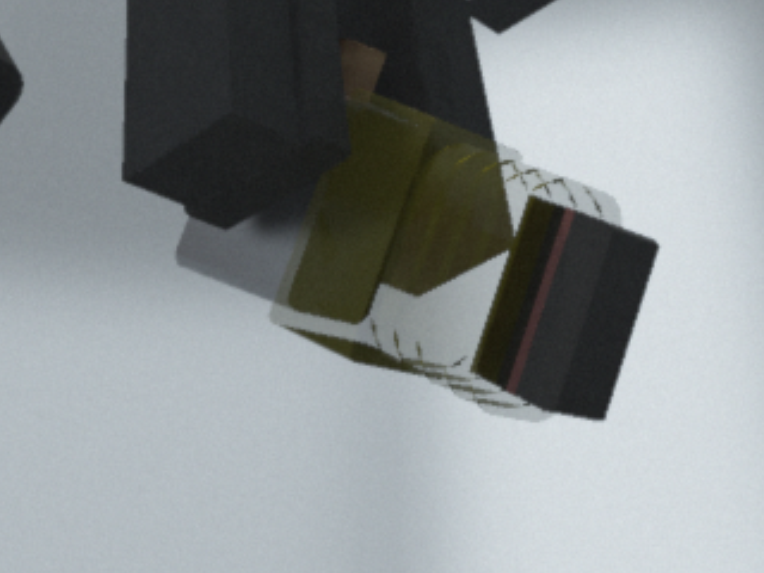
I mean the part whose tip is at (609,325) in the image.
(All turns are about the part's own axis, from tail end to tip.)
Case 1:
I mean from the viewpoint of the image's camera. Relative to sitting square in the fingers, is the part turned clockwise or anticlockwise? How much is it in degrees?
anticlockwise, 4.7°
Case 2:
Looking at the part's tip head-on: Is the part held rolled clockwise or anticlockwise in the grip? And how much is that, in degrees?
anticlockwise, 4.7°
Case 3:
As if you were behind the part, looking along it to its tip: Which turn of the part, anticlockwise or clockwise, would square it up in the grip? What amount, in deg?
anticlockwise, 4.7°
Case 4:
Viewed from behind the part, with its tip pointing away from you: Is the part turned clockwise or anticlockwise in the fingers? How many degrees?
clockwise, 4.7°
